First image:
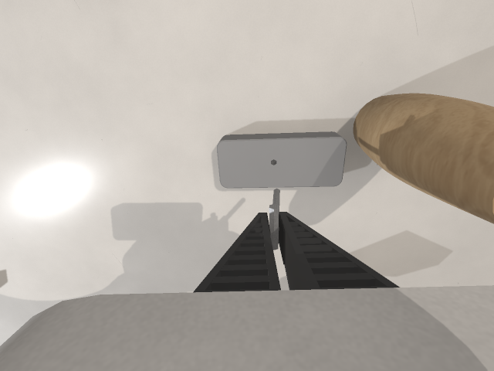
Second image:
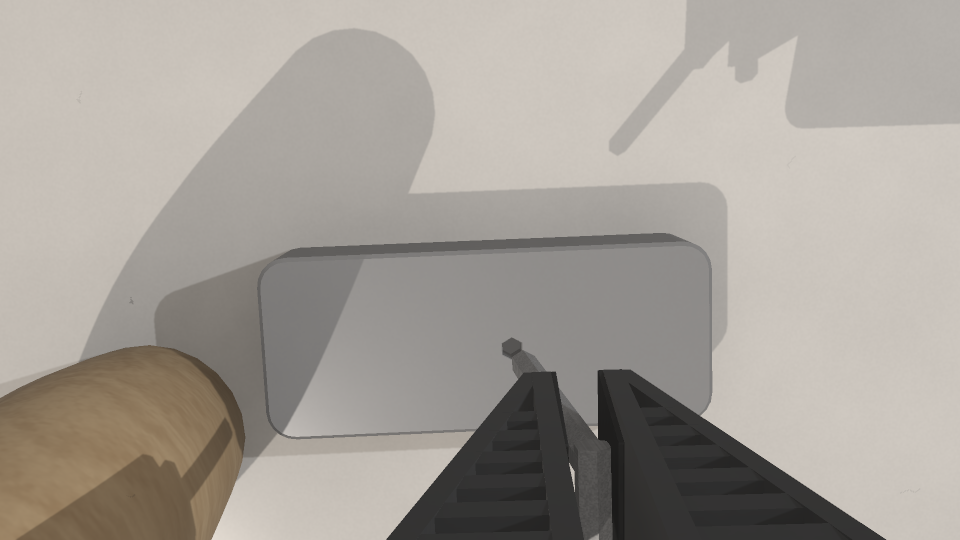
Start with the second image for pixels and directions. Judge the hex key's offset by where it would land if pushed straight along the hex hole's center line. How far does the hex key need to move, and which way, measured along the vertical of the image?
6.1 mm toward the bottom
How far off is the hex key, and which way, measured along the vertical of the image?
6.1 mm toward the top
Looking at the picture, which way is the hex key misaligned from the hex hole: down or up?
Up
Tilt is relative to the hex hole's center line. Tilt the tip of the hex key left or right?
Right
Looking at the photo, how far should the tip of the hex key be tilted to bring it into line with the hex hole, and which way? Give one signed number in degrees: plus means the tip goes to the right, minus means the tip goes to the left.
4.6°
